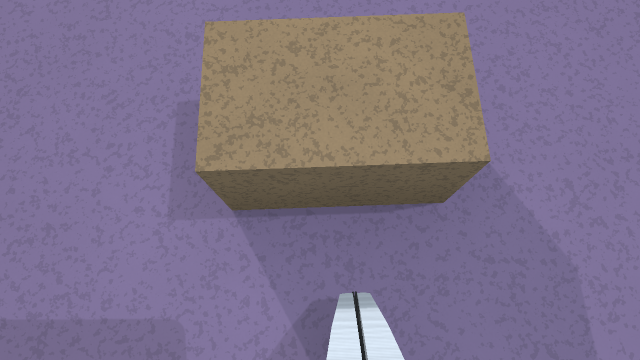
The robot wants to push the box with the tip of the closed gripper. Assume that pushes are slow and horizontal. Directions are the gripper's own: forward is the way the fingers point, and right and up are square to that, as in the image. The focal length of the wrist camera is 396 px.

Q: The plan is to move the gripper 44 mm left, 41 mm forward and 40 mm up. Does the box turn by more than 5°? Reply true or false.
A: true

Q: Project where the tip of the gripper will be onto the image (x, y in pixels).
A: (230, 147)

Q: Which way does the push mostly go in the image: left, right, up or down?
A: up

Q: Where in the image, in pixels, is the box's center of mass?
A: (336, 121)
